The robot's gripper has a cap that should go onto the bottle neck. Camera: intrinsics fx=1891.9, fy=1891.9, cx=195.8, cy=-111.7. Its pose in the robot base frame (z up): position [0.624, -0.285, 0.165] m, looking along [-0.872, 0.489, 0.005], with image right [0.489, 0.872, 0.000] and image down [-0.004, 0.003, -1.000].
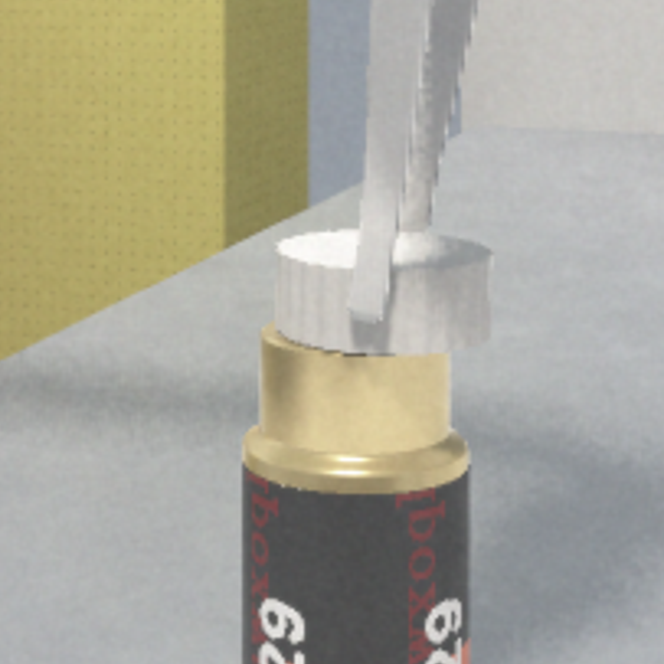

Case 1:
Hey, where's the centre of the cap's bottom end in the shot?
(383, 329)
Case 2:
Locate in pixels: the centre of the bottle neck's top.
(354, 330)
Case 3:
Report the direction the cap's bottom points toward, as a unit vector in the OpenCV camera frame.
[-0.01, 1.00, 0.00]
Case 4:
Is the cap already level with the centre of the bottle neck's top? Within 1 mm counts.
yes
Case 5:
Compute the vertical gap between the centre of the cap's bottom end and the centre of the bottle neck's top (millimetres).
0.4
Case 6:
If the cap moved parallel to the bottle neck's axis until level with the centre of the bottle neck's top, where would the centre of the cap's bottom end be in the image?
(383, 330)
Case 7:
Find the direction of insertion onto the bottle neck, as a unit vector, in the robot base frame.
[0.00, 0.00, -1.00]
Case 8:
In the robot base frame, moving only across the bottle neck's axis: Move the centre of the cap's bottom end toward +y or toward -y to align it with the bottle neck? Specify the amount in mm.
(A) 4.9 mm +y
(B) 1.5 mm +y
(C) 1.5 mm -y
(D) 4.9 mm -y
D
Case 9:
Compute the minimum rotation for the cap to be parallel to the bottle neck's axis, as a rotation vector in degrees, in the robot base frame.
[0, 0, 0]
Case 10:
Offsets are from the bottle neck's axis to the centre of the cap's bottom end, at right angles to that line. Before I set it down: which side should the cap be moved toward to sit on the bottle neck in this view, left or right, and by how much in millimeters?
Left, 5.8 millimeters
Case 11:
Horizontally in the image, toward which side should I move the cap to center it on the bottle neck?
The left.
